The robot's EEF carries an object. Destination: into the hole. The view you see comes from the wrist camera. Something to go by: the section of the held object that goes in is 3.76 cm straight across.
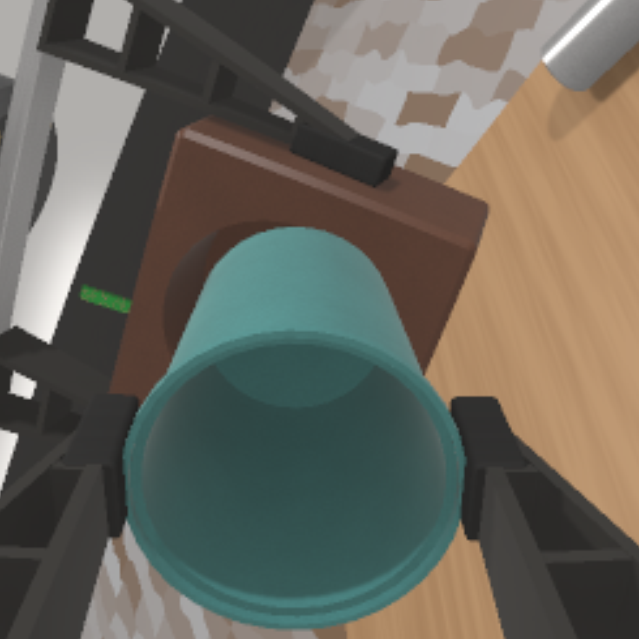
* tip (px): (295, 321)
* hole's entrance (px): (271, 334)
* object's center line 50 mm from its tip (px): (294, 441)
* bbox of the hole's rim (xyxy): [163, 220, 387, 438]
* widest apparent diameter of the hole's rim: 234 px
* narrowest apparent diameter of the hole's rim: 206 px
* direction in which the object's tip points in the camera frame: [0.01, -0.35, 0.94]
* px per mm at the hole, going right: 4.5
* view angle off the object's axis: 20°
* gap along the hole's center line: 17 mm
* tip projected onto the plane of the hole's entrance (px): (316, 292)

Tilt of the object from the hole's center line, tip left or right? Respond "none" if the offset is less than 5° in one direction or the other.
left

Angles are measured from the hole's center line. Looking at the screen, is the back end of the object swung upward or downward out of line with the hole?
upward

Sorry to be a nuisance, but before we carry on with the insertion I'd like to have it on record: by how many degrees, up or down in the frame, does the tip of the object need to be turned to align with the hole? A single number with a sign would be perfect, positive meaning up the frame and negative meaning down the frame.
+2°

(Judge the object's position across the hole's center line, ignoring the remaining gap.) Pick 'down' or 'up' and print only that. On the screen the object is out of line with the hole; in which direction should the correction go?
down

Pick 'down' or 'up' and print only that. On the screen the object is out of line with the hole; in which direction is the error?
up
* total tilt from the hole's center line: 16°
